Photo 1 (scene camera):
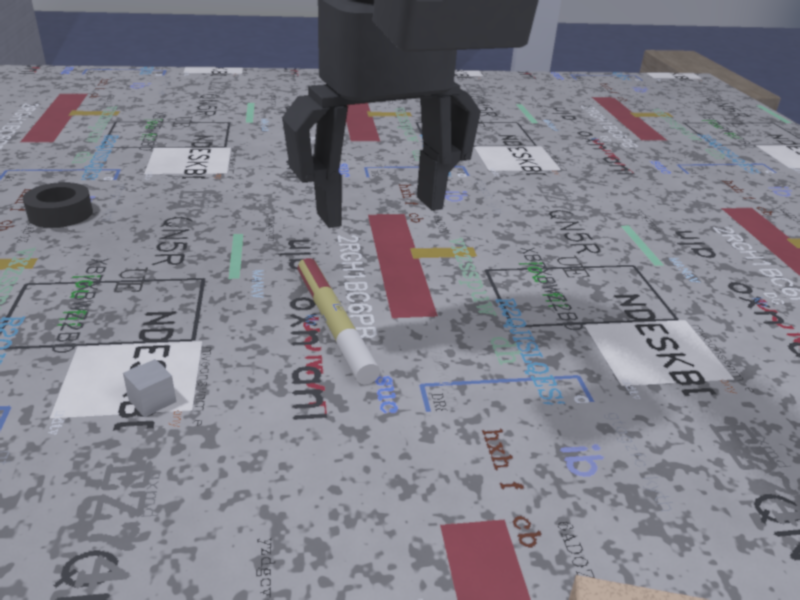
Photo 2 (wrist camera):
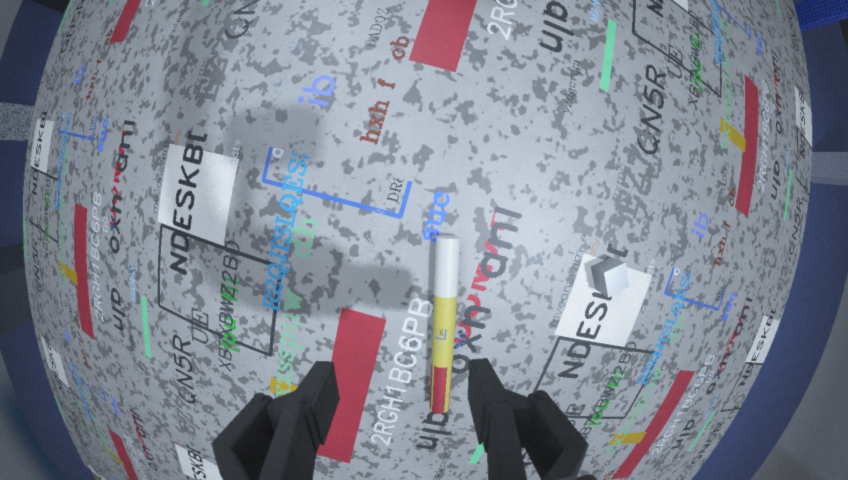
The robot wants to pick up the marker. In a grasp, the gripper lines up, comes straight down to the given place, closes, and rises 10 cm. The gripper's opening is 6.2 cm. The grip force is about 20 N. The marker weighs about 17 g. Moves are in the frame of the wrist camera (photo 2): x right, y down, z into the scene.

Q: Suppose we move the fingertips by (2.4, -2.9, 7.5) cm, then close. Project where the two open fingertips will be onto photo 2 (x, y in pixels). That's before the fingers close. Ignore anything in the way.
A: (398, 295) and (489, 292)

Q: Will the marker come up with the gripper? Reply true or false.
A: false
